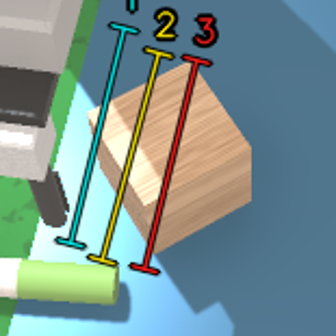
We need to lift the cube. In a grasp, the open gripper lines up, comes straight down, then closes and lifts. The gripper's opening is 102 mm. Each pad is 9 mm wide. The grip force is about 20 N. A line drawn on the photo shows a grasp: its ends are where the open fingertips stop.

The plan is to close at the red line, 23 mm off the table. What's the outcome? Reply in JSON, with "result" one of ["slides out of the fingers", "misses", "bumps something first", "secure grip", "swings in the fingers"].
{"result": "secure grip"}
